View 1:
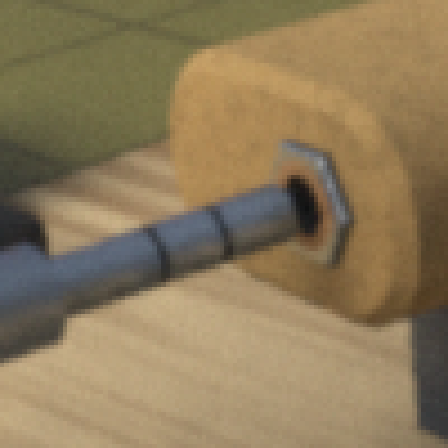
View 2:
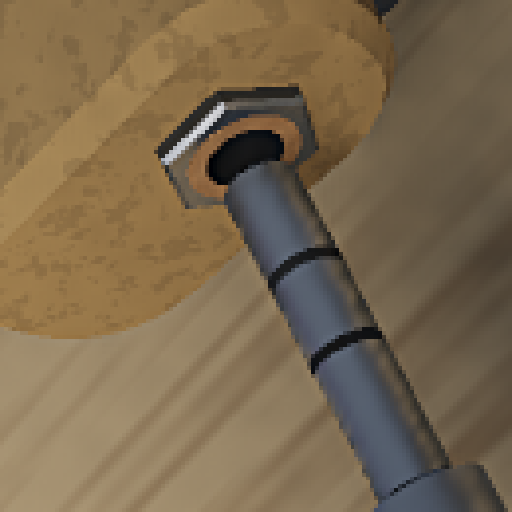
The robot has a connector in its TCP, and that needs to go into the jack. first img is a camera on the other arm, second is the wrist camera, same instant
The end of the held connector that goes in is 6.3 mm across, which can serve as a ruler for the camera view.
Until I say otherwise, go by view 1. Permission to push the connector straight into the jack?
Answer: Yes. It's lined up and straight, so guide it straight in.
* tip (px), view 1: [286, 210]
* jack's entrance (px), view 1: [302, 205]
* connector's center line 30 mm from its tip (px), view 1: [38, 295]
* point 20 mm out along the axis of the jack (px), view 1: [141, 258]
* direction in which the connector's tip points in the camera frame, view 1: [0.86, -0.25, 0.44]
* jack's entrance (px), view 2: [245, 157]
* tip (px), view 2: [256, 178]
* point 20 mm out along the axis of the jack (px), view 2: [353, 364]
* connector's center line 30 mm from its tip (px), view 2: [423, 499]
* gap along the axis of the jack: 2.1 mm
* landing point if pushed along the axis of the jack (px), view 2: [245, 156]
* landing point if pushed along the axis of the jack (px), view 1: [303, 204]
